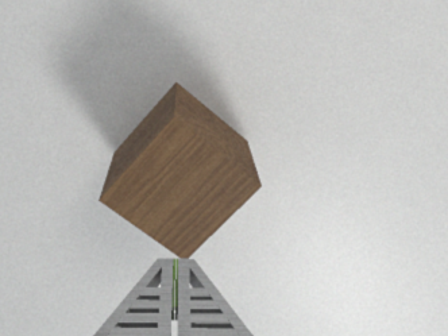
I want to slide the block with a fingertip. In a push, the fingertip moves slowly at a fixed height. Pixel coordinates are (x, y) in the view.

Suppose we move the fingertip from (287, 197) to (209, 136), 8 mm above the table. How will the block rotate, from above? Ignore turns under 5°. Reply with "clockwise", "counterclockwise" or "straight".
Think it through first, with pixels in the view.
In the view, it goes mostly left.
The center of mass is at (180, 167). Projected to the push's height, it's at (180, 151).
The push's line passes above the center of mass.
Pushing left, above the center of mass, turns it counterclockwise.
Answer: counterclockwise
